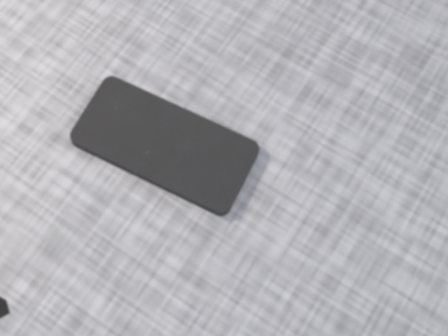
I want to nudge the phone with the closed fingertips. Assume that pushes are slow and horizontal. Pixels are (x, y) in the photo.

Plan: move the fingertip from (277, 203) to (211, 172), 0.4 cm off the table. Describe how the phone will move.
It slides along with almost no turn.
